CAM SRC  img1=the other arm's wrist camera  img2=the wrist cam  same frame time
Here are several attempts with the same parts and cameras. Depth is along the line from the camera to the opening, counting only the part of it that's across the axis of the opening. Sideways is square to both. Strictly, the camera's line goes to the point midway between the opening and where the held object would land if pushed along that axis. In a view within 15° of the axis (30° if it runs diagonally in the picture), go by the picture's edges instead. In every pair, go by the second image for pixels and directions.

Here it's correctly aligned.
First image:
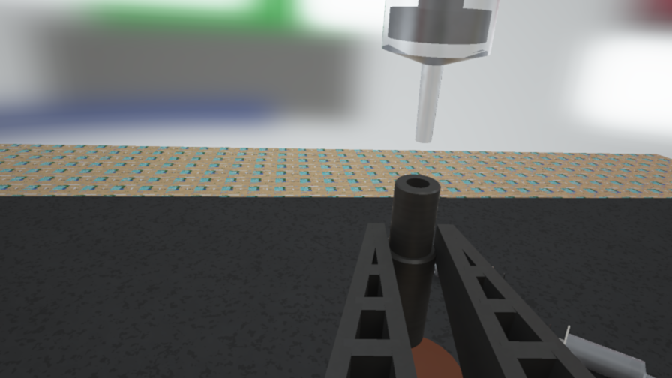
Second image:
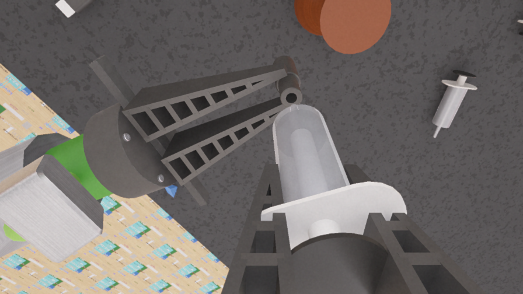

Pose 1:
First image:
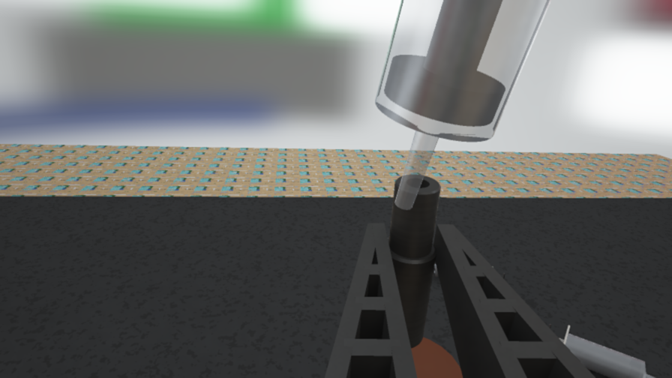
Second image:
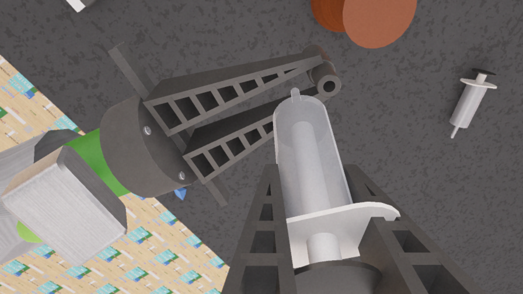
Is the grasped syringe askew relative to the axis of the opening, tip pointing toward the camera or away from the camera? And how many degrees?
toward, 10°
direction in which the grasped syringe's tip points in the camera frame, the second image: [-0.02, -0.68, 0.73]

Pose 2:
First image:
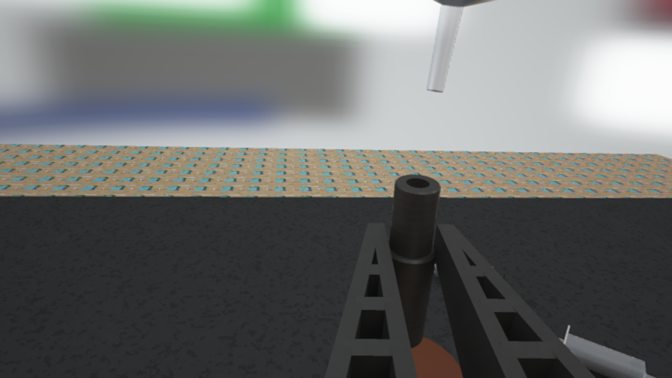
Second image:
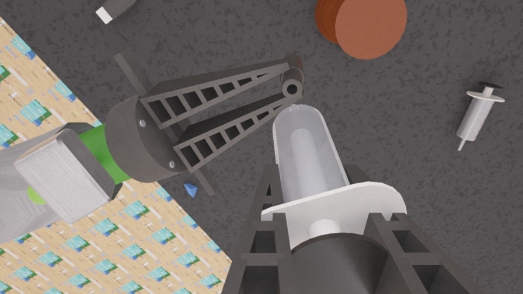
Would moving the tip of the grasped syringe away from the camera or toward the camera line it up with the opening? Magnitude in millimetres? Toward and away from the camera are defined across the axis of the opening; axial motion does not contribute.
toward, 1.1 mm
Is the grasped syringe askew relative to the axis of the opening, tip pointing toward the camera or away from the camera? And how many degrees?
toward, 3°
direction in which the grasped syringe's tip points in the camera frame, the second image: [-0.02, -0.54, 0.84]

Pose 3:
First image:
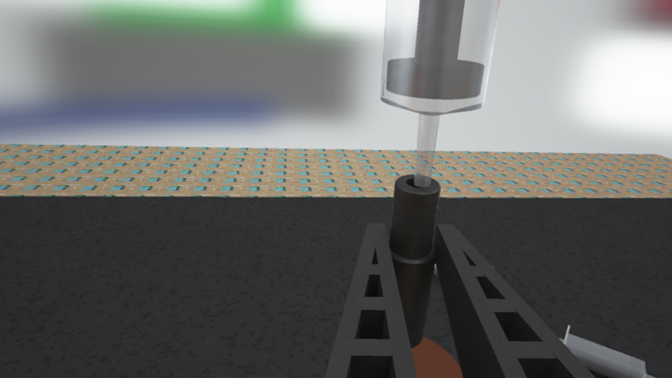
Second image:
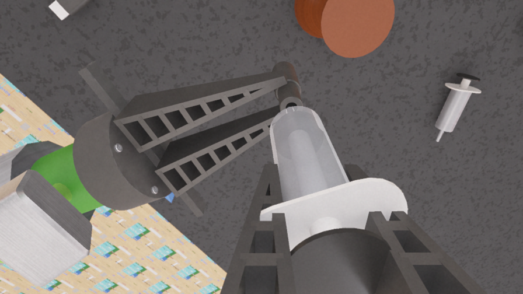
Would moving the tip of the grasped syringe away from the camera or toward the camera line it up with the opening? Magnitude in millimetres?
toward, 1.0 mm
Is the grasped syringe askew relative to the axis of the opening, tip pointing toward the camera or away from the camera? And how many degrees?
away, 1°
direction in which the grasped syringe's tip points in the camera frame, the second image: [-0.05, -0.52, 0.85]

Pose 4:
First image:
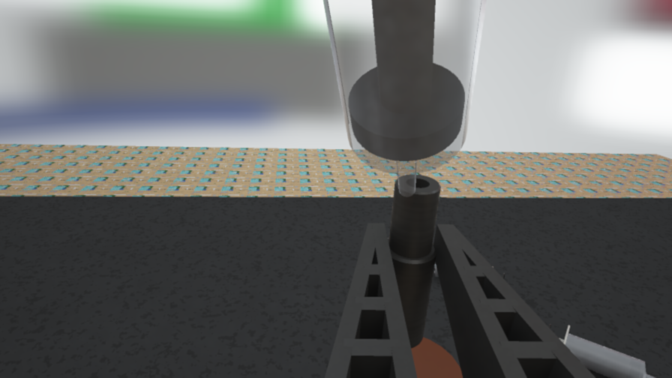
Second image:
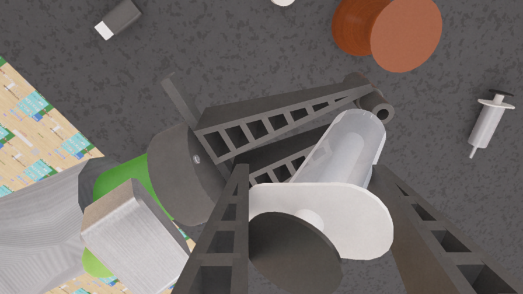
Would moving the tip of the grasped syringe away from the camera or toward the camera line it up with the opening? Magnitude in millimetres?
away, 5.7 mm
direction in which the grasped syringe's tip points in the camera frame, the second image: [0.46, -0.47, 0.75]

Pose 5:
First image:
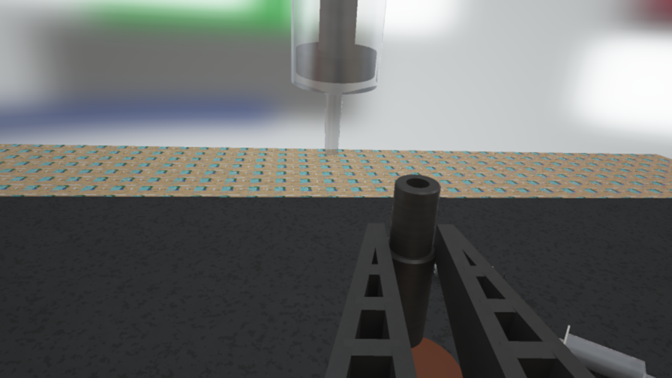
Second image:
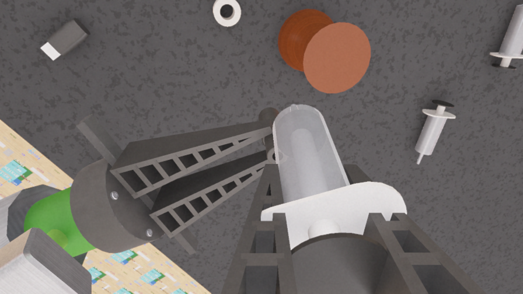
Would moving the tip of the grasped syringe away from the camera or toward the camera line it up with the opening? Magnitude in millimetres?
away, 25.4 mm
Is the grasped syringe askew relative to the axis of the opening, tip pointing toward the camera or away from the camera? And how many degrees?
toward, 2°
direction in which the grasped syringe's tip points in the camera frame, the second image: [-0.02, -0.54, 0.84]
